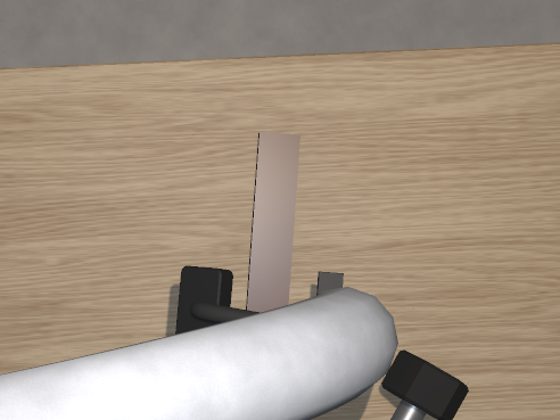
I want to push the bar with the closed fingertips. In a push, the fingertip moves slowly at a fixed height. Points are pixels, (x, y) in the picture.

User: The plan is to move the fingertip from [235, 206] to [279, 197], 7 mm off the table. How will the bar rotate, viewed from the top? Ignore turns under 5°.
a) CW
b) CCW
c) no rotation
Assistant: a
